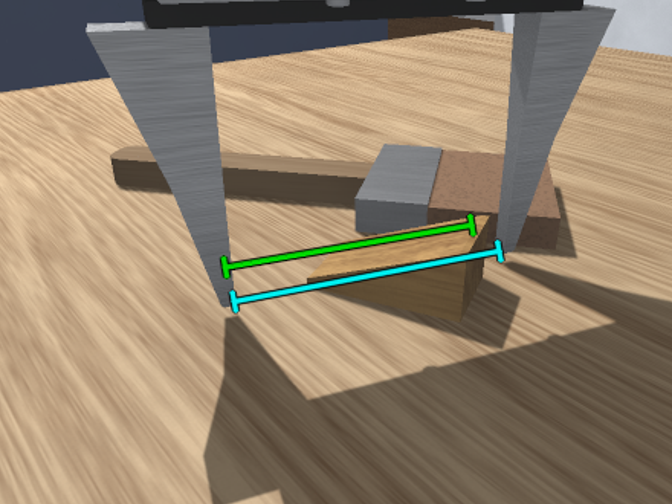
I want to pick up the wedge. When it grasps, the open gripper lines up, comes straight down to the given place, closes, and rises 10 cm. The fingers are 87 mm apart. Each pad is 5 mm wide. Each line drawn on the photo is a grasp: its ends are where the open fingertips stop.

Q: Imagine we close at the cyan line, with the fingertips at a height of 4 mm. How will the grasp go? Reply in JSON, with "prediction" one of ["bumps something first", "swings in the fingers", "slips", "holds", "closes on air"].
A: {"prediction": "holds"}
